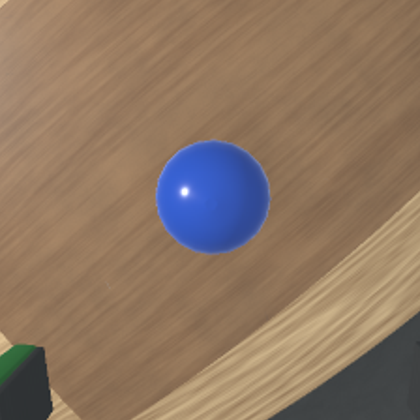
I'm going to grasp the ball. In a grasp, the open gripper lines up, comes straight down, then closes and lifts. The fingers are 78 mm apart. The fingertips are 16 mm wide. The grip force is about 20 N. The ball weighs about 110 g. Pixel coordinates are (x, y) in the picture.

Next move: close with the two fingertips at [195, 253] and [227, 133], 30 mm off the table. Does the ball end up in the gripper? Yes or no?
Yes
